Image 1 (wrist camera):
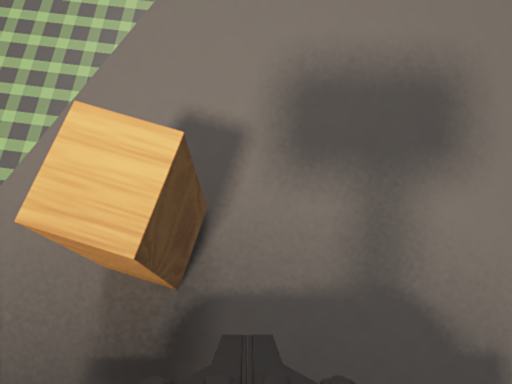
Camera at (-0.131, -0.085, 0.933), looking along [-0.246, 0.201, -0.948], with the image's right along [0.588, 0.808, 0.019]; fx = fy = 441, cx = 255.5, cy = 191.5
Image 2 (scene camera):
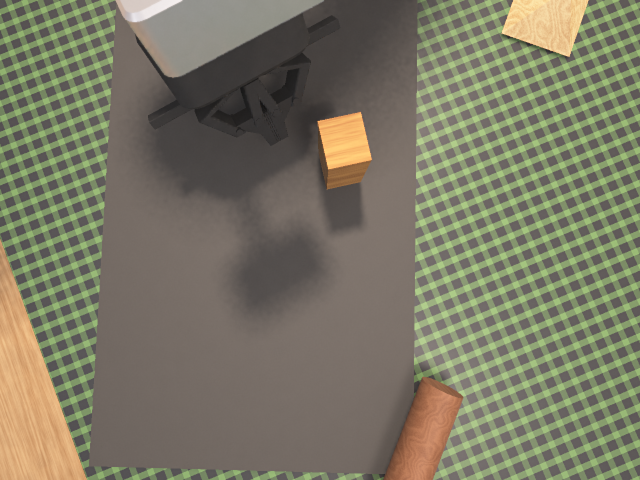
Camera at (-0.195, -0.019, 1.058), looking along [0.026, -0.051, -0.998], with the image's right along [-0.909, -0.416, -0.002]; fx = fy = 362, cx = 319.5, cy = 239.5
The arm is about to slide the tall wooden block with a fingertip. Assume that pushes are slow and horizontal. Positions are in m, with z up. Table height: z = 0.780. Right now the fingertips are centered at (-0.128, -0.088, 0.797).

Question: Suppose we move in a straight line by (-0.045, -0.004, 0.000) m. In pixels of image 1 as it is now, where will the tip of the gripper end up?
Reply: (153, 241)

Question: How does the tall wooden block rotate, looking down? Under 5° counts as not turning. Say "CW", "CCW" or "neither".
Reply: CW
